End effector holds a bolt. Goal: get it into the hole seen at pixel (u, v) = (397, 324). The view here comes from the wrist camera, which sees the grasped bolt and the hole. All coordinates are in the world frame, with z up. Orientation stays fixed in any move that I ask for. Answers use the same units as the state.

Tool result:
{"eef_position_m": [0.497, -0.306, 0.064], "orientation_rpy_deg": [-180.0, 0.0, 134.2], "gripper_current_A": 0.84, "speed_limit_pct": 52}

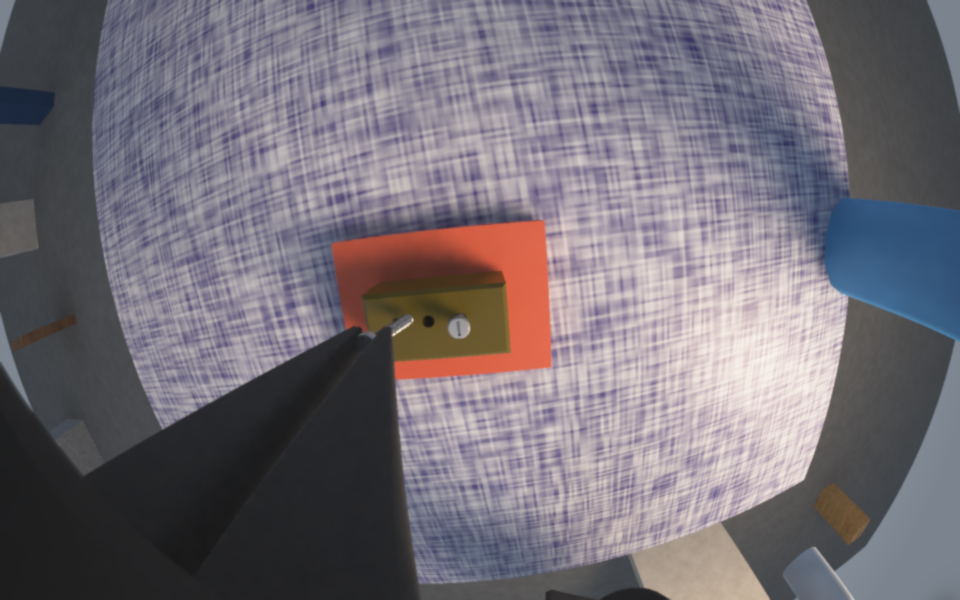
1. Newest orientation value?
[-180.0, 0.0, 134.2]
